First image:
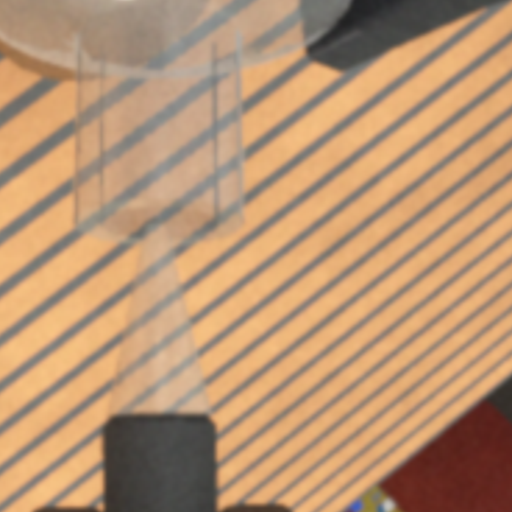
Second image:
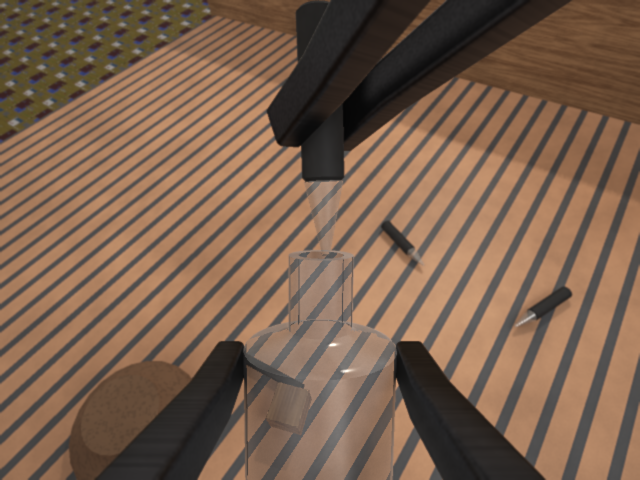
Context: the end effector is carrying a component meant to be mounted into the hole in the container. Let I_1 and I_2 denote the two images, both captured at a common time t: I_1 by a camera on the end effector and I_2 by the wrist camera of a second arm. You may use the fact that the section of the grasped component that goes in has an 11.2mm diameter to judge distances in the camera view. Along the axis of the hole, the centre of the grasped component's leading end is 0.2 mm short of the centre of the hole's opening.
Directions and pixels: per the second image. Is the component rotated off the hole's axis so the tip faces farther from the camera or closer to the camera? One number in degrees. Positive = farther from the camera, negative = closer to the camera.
-1

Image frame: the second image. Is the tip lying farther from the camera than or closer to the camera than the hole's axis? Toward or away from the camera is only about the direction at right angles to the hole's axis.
Closer

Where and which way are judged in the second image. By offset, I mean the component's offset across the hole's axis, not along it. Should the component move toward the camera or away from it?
away

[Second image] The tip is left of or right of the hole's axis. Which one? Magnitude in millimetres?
Right, 1.4 mm

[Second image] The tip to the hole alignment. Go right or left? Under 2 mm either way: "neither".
neither

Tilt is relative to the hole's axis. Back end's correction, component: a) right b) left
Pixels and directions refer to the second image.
a

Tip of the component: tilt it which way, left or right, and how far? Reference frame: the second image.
3° to the left
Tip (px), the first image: (155,221)
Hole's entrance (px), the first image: (158,223)
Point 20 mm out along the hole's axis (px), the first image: (158,403)
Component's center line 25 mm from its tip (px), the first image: (159,451)
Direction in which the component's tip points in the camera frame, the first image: [-0.02, -0.98, 0.22]
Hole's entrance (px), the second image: (321,254)
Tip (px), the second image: (326,254)
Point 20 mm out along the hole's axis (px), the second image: (321,186)
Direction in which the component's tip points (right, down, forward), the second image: [0.04, 0.99, 0.10]
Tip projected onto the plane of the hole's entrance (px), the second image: (326,255)
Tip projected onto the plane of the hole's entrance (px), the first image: (155,219)

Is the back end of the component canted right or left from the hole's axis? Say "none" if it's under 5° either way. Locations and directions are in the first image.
none
